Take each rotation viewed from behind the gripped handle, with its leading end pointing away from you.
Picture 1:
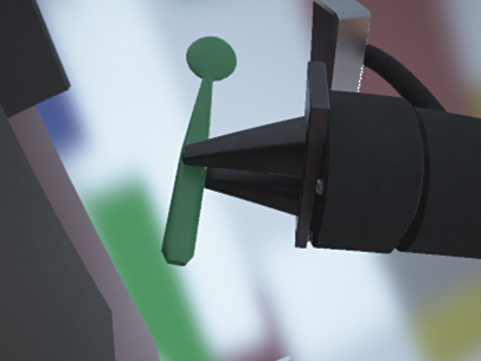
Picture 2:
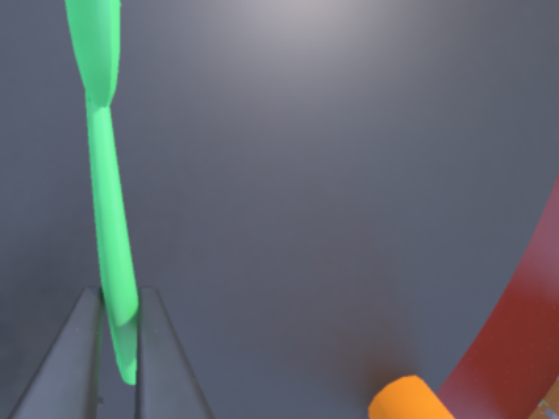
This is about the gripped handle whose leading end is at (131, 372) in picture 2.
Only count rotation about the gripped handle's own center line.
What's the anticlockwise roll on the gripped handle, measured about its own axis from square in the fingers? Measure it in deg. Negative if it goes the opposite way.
19
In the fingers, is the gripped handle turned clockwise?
No
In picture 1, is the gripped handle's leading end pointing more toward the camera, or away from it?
Toward
